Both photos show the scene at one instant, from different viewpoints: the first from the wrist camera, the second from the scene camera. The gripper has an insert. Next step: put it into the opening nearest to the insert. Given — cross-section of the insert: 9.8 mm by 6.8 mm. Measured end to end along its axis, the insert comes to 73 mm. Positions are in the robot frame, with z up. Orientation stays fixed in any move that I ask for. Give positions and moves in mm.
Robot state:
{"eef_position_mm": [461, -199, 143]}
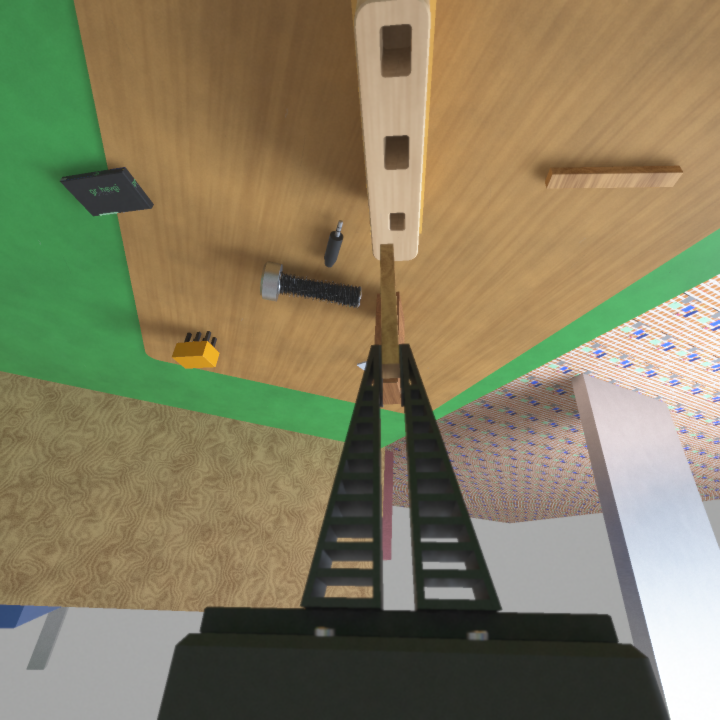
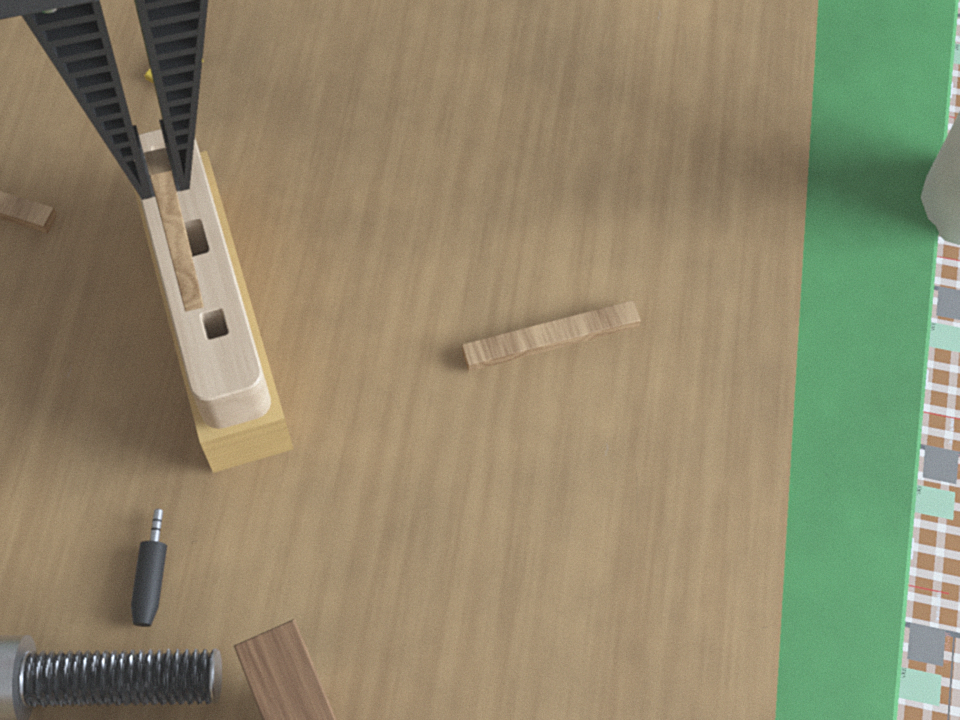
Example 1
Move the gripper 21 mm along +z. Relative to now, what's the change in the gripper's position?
[0, 0, 21]
